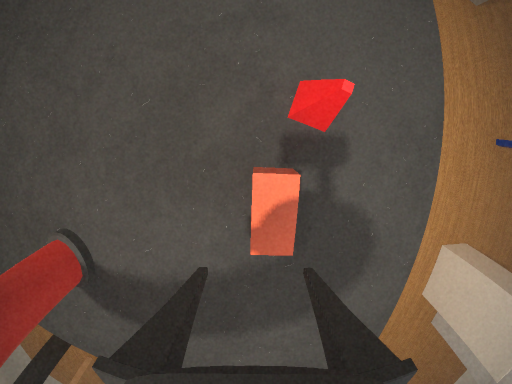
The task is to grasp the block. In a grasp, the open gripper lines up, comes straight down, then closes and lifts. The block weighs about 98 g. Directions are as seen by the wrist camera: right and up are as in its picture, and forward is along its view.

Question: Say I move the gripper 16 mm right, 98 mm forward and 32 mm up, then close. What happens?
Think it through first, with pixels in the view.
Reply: Open fingertips: (245, 202) and (299, 203)
Their height above the table: 8 mm
Way in: clear.
The fingers overlap it by 31 mm from their tips.
Width at the pads: 37 mm
Once gripped, the pads press on it head-on.
Weight: about 98 g
Center of mass: (272, 209), 3 mm horizontally from the middle of where it's gripped
The pads can hold that.
Answer: It's held firmly, and lifts cleanly.

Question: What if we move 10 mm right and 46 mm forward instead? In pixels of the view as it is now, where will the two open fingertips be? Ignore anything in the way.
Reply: (233, 249) and (303, 249)

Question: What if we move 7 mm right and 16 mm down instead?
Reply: (221, 295) and (313, 295)
